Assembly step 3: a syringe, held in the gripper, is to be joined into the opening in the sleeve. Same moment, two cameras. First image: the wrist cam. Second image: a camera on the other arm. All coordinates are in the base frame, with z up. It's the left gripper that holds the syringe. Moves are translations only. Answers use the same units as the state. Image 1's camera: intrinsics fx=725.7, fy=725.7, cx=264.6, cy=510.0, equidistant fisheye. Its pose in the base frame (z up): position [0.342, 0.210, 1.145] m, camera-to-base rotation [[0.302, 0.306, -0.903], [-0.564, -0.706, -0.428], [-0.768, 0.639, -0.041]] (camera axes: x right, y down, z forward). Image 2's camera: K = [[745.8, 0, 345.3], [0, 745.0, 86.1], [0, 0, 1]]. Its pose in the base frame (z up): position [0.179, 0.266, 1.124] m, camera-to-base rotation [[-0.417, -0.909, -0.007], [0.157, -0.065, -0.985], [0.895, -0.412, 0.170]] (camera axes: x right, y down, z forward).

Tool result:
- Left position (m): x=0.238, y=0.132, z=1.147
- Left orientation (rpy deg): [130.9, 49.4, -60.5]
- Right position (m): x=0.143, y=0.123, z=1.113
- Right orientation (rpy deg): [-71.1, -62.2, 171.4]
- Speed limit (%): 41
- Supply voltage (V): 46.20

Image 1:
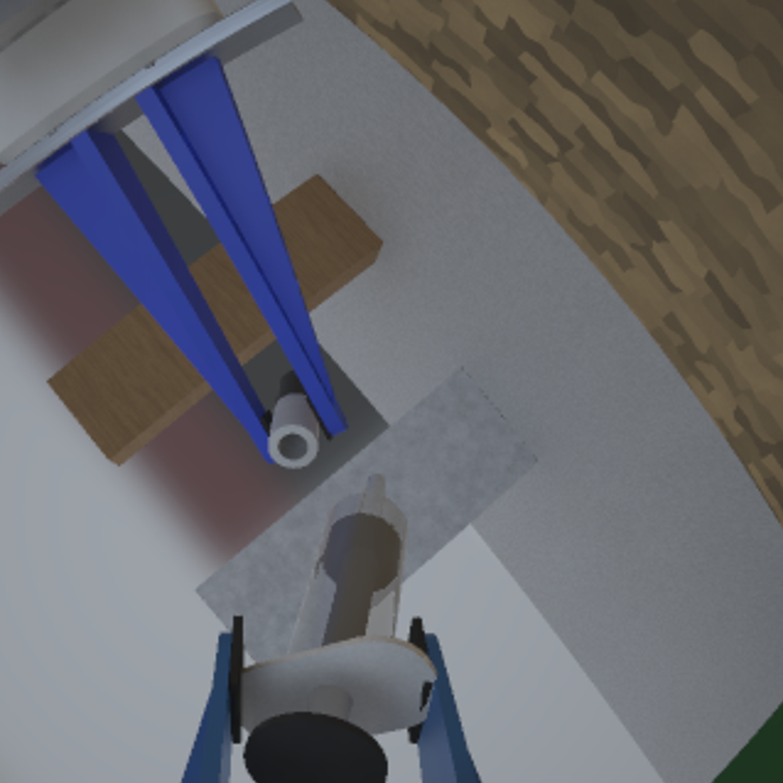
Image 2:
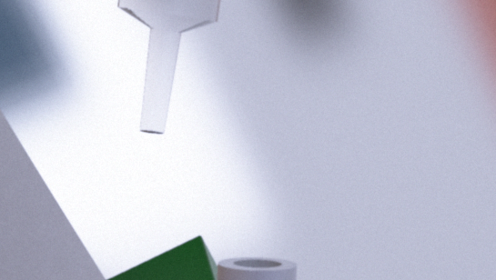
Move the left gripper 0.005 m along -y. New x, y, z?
x=0.238, y=0.127, z=1.147
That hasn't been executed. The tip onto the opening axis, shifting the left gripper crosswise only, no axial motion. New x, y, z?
x=0.228, y=0.141, z=1.165
